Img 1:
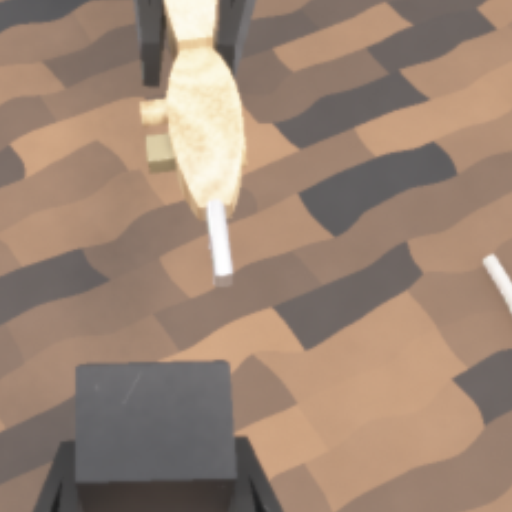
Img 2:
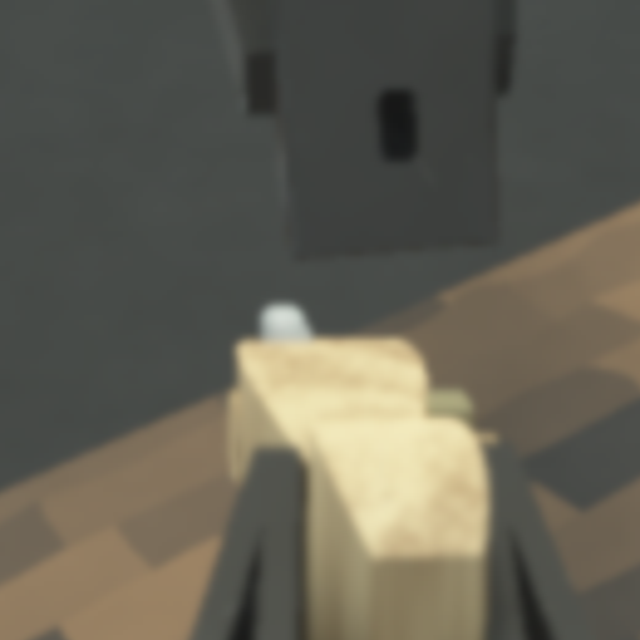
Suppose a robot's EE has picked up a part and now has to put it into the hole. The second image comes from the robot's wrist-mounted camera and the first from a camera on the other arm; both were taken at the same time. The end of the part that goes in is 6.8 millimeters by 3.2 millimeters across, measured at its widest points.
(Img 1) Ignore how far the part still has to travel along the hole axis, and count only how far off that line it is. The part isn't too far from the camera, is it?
Yes, it is.
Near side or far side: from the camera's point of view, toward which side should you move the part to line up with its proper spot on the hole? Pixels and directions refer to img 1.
Near side
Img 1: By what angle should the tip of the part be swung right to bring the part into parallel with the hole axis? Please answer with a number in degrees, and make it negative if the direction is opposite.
-4
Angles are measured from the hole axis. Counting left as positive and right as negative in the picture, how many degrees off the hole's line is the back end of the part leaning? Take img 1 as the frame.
4°
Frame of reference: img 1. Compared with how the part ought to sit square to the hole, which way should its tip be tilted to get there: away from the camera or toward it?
Toward it
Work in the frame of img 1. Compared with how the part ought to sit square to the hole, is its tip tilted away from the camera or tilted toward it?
Away from the camera
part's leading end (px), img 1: (223, 280)
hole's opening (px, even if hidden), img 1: (148, 410)
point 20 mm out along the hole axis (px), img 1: (145, 292)
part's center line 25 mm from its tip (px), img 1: (207, 148)
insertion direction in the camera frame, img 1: [0.02, 0.92, -0.38]
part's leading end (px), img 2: (280, 345)
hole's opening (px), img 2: (397, 125)
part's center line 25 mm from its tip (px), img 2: (322, 437)
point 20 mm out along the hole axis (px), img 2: (424, 197)
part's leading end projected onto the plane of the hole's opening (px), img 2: (263, 232)
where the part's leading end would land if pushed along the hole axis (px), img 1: (232, 428)
